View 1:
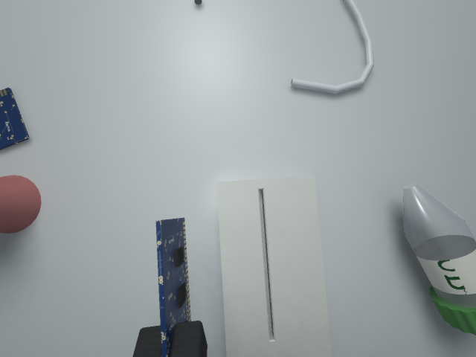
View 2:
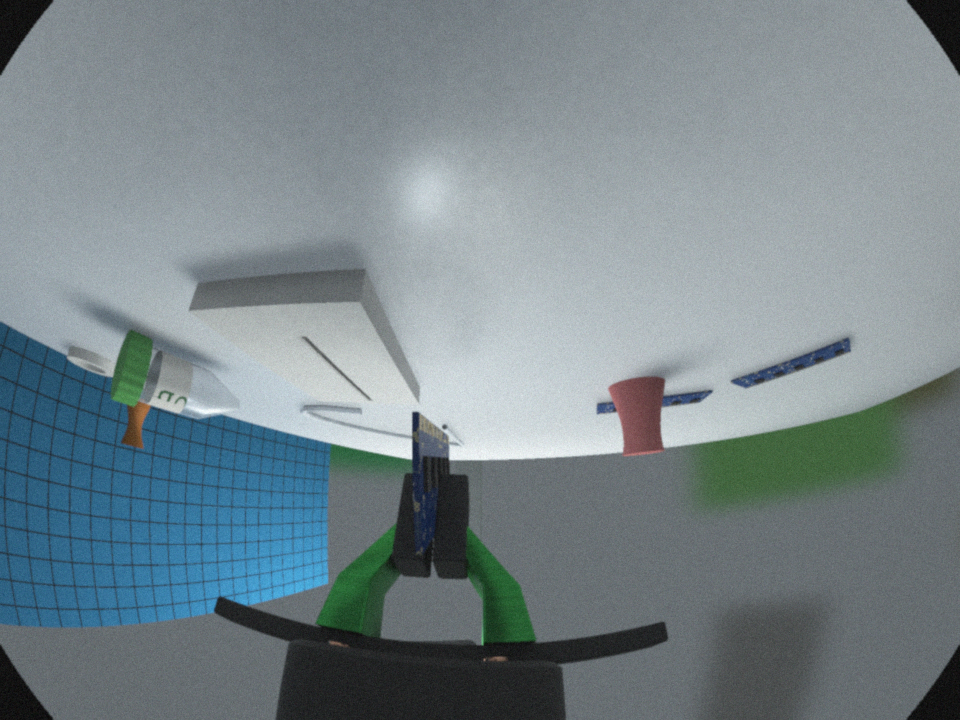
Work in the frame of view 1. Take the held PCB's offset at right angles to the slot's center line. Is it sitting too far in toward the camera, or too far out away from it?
Too far out away from it
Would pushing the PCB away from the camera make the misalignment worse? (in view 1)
Yes
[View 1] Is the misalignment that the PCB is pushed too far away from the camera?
Yes
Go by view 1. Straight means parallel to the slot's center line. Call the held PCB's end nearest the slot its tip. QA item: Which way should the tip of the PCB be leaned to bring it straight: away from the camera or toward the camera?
The tip should be leaned 3° toward the camera.
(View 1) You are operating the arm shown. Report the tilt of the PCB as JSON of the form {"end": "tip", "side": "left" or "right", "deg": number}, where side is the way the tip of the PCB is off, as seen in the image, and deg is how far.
{"end": "tip", "side": "right", "deg": 2}
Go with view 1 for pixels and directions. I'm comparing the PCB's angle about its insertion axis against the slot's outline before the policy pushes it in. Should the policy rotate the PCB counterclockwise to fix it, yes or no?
No.
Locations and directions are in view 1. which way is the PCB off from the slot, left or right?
left
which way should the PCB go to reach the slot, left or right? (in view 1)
right
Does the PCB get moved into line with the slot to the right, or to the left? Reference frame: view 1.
right
